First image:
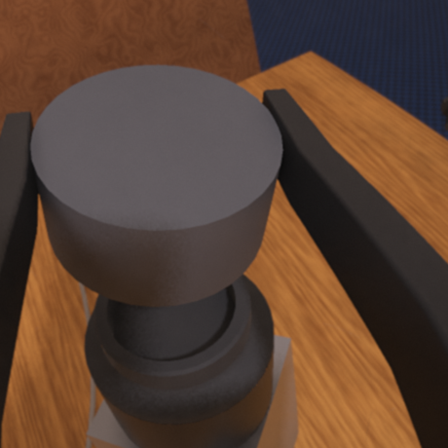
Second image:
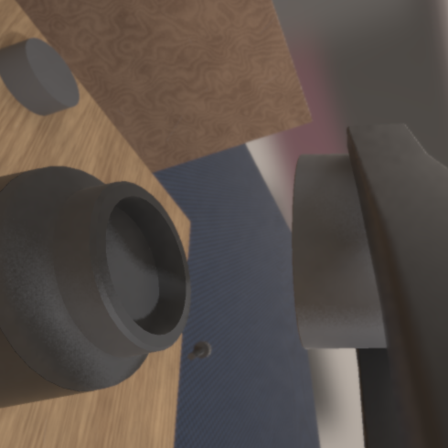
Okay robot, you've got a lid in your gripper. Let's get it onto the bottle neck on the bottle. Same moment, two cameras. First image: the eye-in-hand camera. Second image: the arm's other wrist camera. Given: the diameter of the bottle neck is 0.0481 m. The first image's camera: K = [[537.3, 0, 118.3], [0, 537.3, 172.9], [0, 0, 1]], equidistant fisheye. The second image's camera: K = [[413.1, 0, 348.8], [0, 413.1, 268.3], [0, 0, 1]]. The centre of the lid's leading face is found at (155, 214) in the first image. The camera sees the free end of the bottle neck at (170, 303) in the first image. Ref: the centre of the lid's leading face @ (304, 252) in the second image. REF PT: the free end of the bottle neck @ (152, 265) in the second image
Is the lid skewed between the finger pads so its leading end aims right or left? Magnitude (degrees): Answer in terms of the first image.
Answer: 0°
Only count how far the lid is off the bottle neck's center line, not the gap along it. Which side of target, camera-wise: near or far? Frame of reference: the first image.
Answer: Near.
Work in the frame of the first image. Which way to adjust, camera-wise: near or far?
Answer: Far.
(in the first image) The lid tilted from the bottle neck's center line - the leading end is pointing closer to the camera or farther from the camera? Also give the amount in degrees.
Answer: farther, 5°
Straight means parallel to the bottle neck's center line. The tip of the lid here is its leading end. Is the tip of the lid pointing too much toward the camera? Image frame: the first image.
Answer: No
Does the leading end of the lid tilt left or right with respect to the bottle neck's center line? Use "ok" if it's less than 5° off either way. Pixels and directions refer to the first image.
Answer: left
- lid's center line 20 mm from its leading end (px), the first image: (156, 150)
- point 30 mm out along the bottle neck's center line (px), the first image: (153, 239)
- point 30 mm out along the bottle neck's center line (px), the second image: (255, 244)
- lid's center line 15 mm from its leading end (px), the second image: (360, 251)
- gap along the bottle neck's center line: 43.7 mm
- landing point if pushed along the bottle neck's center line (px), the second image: (150, 283)
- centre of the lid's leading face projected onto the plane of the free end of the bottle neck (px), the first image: (180, 315)
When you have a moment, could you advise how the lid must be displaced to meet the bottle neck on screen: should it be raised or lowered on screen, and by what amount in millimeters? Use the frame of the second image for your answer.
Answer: Raised, 4.7 mm
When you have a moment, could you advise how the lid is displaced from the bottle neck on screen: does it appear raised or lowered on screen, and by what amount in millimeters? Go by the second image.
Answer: Lowered, 4.7 mm
